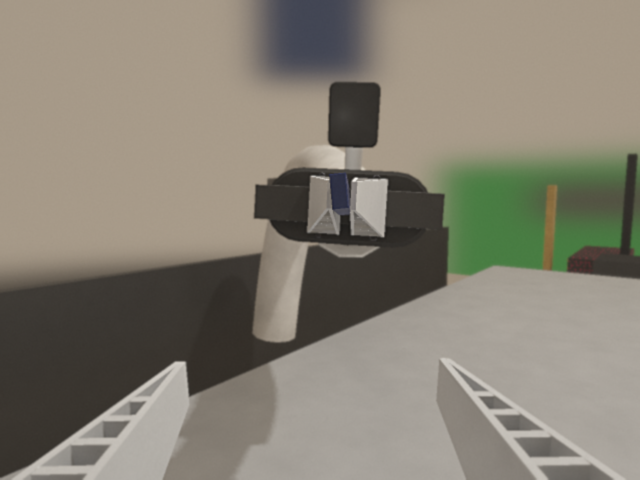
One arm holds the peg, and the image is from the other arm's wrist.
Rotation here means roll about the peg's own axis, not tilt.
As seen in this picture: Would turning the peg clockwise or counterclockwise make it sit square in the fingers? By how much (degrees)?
9 degrees clockwise
